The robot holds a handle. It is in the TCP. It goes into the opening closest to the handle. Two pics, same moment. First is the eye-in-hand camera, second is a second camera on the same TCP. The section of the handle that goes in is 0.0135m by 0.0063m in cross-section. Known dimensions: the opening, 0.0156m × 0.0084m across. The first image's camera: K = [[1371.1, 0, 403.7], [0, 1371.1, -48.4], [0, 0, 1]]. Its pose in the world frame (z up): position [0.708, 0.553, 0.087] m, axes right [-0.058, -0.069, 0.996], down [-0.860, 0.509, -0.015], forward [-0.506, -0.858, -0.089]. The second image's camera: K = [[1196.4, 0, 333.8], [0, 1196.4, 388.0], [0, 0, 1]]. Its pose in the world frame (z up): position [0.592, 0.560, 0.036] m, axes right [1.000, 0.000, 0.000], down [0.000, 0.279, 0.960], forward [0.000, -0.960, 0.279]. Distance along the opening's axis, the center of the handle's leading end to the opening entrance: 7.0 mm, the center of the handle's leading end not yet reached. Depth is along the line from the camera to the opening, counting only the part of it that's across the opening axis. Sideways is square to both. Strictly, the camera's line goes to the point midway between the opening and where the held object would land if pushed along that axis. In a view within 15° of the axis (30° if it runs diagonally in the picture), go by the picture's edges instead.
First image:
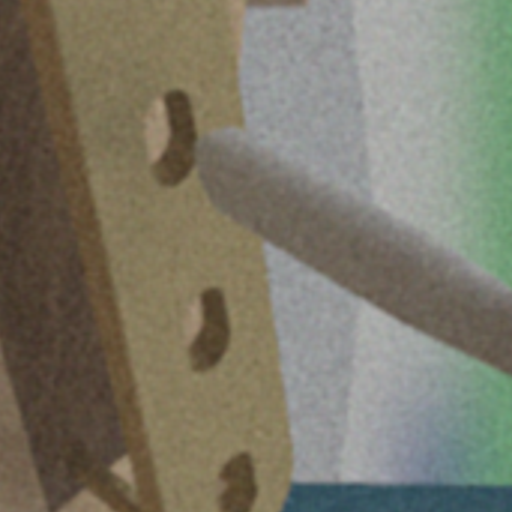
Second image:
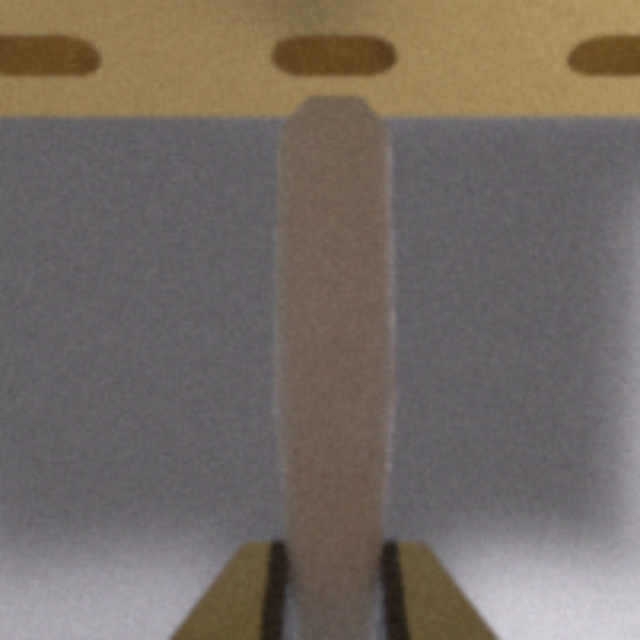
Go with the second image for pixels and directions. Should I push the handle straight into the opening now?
Yes. It's lined up and straight, so push it straight in.
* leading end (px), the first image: (206,158)
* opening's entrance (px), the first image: (172,139)
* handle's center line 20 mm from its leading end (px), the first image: (311,219)
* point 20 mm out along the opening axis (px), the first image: (273,197)
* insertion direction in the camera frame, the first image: [-0.75, -0.29, 0.59]
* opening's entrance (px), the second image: (334,56)
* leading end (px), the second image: (334,104)
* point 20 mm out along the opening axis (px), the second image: (334,198)
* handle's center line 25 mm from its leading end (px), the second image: (334,291)
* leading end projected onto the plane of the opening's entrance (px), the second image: (334,56)
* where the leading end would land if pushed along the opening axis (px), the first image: (172,139)
